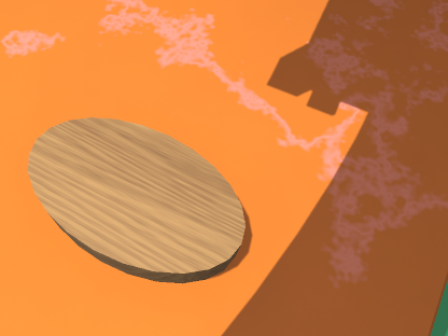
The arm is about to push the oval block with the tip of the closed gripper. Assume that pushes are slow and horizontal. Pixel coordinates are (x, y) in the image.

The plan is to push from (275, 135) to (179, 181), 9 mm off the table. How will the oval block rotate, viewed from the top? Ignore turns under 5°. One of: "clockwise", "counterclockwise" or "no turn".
no turn

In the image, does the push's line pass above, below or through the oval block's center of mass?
Through it
